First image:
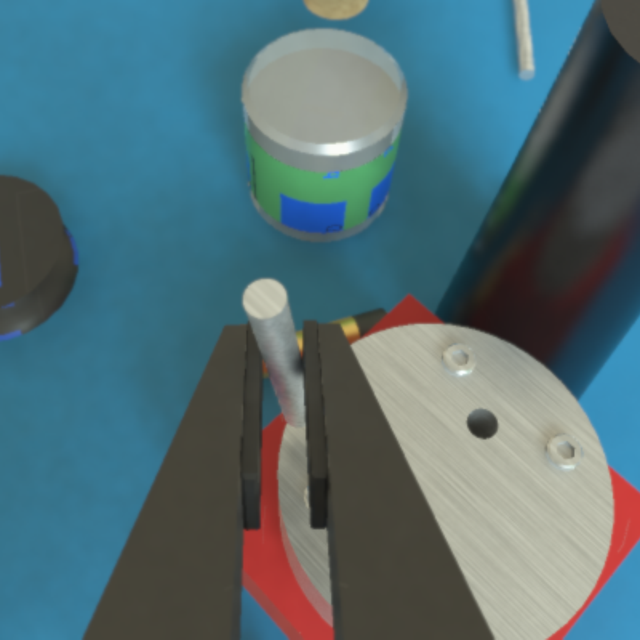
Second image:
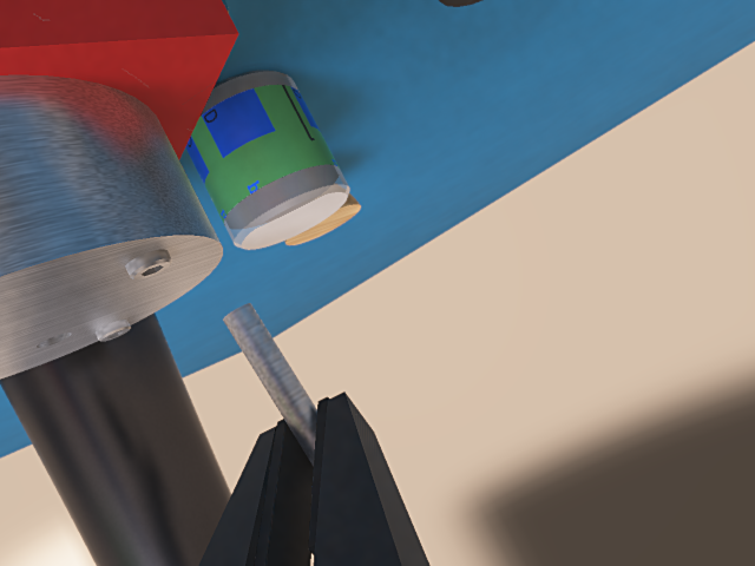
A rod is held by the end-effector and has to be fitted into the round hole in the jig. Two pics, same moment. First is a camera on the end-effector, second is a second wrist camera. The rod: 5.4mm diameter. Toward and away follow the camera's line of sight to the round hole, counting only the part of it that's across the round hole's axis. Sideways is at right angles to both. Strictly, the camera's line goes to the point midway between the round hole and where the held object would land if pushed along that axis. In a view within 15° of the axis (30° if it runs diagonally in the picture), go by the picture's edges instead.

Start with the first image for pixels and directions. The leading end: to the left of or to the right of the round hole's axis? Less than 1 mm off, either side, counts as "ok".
Left
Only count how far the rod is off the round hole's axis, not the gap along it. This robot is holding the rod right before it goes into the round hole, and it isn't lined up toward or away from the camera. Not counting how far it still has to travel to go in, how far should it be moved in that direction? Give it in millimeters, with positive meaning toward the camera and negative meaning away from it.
-15.4 mm
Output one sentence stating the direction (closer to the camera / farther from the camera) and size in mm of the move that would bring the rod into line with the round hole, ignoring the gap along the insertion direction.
Move it 15.4 mm farther from the camera.
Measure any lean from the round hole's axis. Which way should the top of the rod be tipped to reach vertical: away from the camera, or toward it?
away
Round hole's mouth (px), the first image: (482, 423)
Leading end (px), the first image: (298, 412)
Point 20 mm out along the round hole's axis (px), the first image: (508, 386)
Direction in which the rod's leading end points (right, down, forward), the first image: [0.10, 0.48, 0.87]
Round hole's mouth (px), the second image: (54, 340)
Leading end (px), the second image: (237, 311)
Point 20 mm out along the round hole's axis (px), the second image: (100, 438)
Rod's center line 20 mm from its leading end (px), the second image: (299, 411)
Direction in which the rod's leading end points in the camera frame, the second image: [-0.55, -0.83, 0.11]
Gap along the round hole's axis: 12.0 mm
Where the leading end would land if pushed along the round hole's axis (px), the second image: (206, 250)
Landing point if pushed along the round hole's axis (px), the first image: (298, 433)
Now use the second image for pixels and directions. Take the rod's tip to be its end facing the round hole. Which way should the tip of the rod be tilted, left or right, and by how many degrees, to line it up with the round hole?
Right, 5 degrees
